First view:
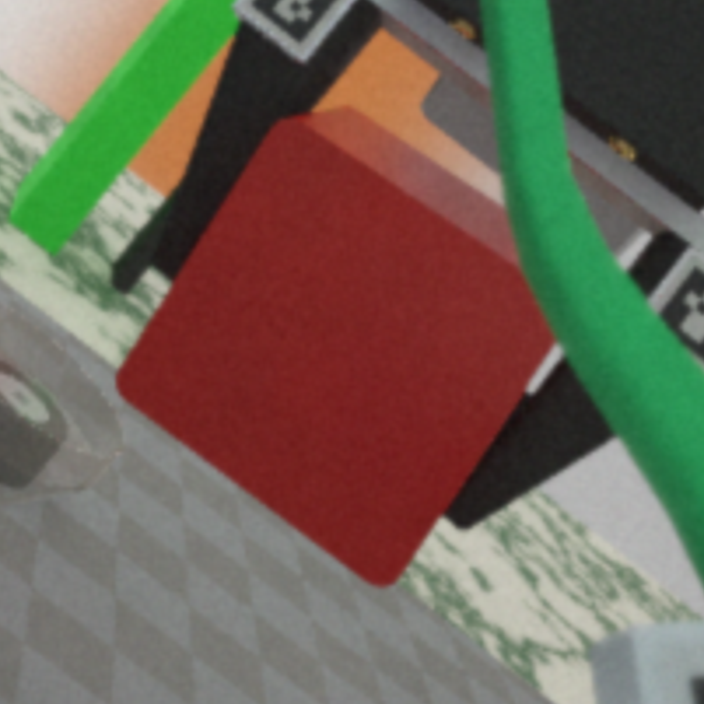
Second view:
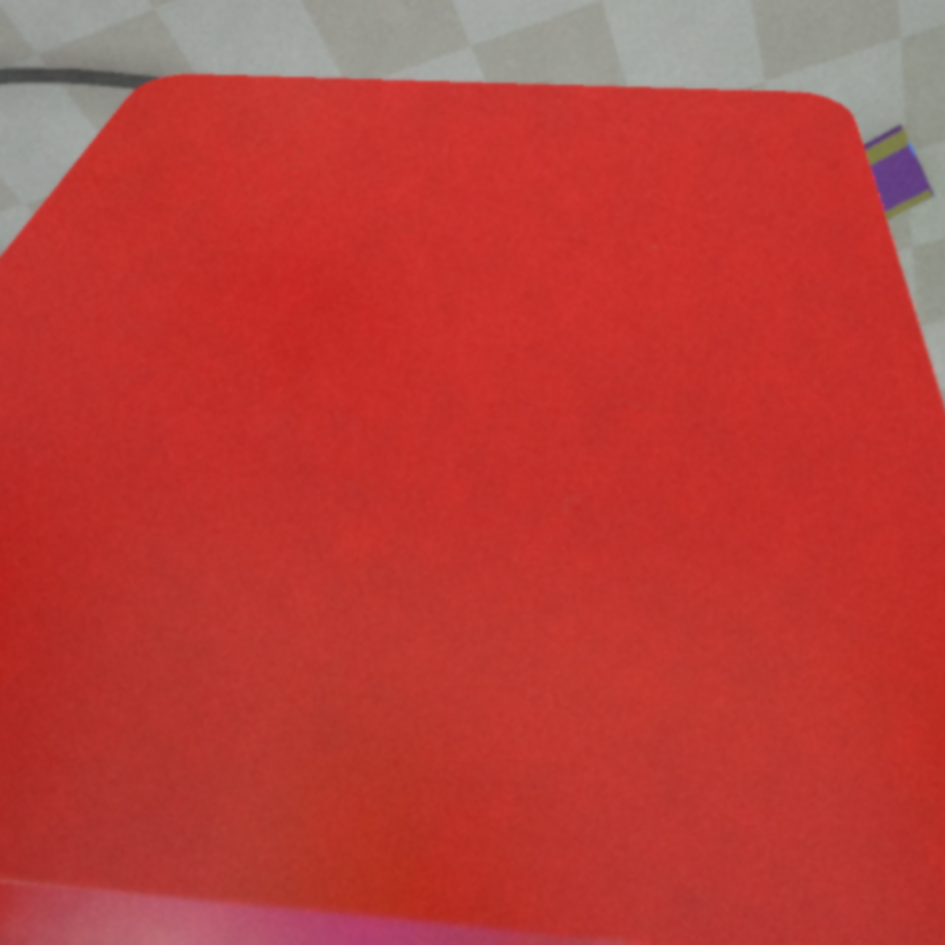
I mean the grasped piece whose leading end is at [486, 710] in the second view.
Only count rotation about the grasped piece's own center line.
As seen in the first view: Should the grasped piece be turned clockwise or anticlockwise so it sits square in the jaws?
clockwise

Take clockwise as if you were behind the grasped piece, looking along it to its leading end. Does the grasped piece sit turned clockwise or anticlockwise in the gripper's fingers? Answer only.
clockwise

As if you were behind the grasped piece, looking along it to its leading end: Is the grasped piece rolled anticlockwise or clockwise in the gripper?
clockwise

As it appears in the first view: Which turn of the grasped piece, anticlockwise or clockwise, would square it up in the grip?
clockwise
